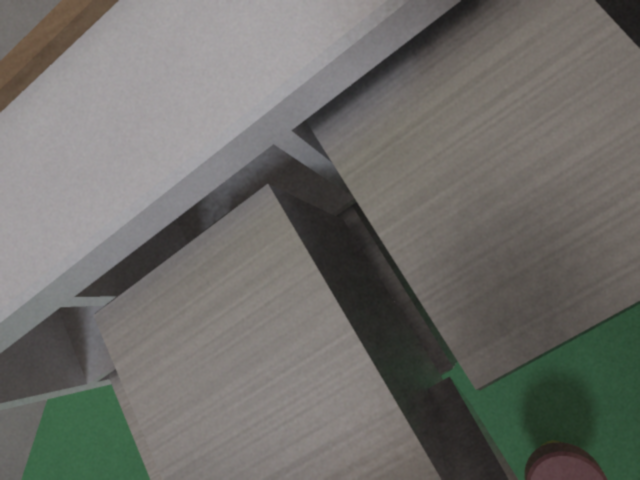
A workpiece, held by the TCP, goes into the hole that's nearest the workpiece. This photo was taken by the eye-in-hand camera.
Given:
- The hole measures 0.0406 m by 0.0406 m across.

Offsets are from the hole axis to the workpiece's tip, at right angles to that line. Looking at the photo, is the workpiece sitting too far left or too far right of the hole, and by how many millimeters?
Too far left, 1.8 mm

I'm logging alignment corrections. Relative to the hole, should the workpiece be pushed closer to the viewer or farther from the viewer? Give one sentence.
It should be pushed closer to the viewer.

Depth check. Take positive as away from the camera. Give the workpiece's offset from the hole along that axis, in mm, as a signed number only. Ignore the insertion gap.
+0.9

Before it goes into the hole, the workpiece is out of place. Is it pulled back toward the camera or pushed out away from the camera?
Pushed out
